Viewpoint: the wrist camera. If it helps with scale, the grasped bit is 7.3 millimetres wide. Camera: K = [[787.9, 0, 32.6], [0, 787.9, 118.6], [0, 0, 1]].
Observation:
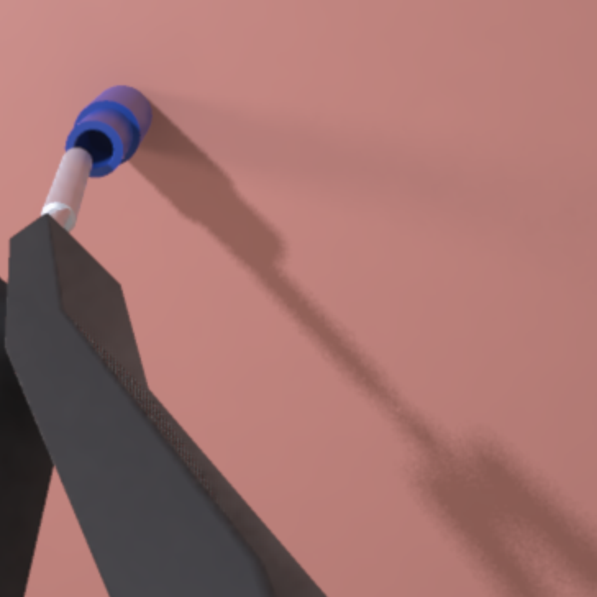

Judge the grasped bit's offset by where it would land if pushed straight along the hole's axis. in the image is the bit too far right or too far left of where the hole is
too far left
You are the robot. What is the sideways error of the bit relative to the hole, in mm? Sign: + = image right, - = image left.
-3.2 mm
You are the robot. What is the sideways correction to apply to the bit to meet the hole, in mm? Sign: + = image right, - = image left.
+3.2 mm
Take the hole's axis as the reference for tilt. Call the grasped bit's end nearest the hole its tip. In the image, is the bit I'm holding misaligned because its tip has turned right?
No
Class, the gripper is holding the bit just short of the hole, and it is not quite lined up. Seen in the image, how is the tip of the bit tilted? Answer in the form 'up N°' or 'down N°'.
up 7°
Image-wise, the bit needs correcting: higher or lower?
Higher
